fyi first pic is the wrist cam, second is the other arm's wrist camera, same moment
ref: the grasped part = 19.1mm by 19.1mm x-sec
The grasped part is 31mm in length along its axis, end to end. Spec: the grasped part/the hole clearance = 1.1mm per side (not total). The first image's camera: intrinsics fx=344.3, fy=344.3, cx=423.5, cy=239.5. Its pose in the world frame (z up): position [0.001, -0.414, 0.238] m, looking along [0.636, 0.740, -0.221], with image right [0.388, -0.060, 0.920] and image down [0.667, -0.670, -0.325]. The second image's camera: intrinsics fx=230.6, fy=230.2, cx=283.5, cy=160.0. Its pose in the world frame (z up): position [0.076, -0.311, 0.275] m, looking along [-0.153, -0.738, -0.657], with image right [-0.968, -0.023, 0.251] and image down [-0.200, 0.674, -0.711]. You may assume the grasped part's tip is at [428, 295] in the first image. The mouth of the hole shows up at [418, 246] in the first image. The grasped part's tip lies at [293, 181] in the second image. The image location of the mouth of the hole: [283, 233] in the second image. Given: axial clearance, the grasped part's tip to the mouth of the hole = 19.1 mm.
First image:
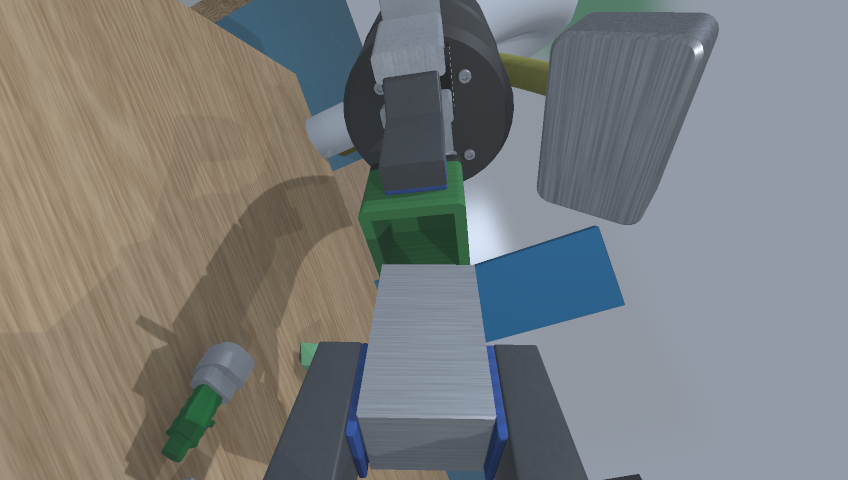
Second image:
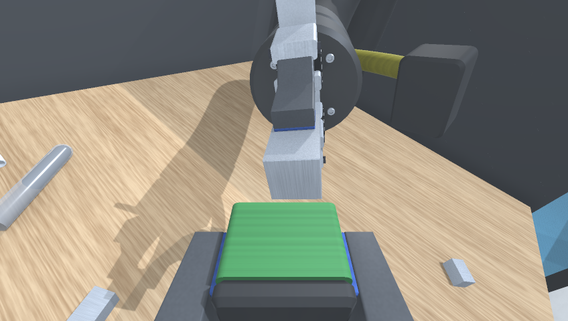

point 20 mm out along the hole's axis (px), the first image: [415, 308]
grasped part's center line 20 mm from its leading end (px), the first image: [427, 378]
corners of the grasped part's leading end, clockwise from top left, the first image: [382, 263], [474, 263], [468, 323], [388, 322]
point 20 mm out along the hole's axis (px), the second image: [283, 186]
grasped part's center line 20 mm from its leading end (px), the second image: [297, 148]
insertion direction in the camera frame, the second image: [0.00, 0.61, -0.80]
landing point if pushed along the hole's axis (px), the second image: [295, 226]
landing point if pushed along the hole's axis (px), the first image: [429, 236]

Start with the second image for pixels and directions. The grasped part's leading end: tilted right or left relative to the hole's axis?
left

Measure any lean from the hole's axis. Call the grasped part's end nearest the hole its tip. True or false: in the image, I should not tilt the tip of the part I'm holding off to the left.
True

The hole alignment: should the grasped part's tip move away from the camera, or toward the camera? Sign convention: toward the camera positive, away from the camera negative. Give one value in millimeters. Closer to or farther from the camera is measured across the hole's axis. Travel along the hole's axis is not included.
-3

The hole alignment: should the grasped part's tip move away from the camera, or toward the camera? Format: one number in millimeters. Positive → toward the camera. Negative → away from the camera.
-3

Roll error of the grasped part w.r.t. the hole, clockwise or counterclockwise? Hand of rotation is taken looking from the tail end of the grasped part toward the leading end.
clockwise

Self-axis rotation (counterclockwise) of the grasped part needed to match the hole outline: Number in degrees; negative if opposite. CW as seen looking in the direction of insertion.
8

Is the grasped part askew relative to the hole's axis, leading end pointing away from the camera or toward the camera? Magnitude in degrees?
away, 1°

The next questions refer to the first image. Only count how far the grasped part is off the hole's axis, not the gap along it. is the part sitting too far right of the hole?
yes

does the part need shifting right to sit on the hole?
no
